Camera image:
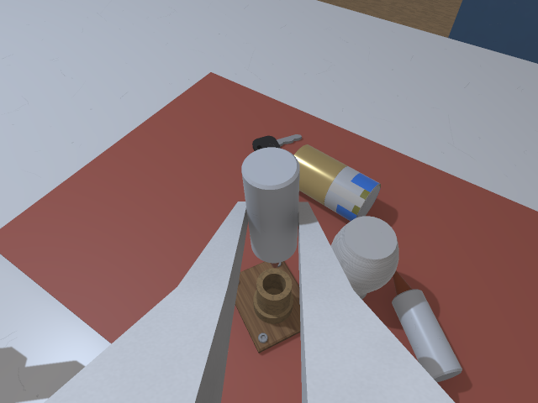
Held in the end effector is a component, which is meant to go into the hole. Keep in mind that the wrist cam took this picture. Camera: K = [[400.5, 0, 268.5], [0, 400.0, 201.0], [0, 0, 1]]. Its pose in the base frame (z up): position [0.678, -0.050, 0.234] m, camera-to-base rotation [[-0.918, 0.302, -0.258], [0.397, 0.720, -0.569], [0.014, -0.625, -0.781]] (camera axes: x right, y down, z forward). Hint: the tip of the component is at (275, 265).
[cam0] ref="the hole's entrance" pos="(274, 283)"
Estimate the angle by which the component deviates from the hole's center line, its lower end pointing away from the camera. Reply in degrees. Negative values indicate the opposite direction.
0

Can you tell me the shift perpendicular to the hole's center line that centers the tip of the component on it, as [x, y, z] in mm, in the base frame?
[-5.1, -10.2, 0.0]

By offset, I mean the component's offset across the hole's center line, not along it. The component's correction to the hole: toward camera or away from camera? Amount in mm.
Away from camera, 11.5 mm.

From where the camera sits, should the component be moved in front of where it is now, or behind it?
behind

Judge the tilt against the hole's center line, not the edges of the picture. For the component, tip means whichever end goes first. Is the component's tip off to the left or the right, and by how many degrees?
The right, 3°

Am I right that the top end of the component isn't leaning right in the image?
Yes

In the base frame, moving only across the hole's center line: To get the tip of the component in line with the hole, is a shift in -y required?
yes

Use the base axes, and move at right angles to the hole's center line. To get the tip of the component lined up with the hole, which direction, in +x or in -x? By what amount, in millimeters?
-x, 5.1 mm

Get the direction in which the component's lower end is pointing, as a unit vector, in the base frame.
[-0.05, 0.02, -1.00]

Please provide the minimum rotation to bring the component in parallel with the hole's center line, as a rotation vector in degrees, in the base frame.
[-1, -3, 0]

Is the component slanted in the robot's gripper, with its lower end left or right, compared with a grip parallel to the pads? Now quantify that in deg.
0°

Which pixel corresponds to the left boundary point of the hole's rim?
(262, 283)

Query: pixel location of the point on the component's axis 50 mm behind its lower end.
(271, 196)

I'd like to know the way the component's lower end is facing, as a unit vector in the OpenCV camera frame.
[0.04, 0.62, 0.78]

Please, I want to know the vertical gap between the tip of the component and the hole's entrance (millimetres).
40.2 mm

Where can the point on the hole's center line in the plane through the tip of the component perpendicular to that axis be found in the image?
(276, 244)

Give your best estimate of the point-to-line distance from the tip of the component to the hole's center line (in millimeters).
11.5 mm
